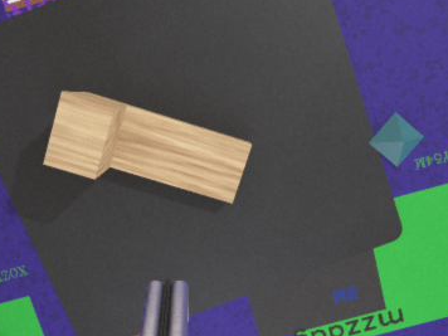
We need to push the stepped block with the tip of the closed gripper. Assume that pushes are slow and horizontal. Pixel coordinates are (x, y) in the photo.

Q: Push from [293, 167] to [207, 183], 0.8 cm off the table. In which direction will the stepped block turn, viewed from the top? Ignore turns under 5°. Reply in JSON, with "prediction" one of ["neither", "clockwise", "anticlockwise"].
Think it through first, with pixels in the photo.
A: In the photo, it goes mostly left.
The center of mass is at [131, 141].
The push's line passes below the center of mass.
Pushing left, below the center of mass, turns it clockwise.
Answer: {"prediction": "clockwise"}
